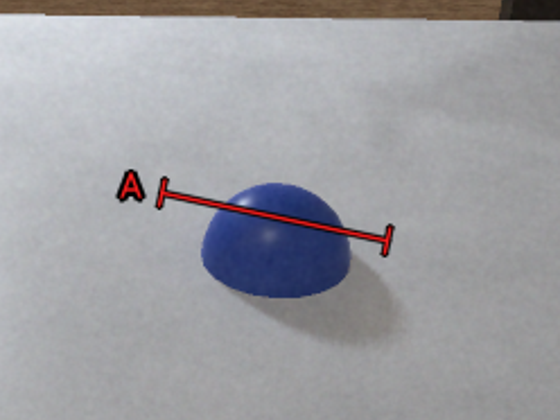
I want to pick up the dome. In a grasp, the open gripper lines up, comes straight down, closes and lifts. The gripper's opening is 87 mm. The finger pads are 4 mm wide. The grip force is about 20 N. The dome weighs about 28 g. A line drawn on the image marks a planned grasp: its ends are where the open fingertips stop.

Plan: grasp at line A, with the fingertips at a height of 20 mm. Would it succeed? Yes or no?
No
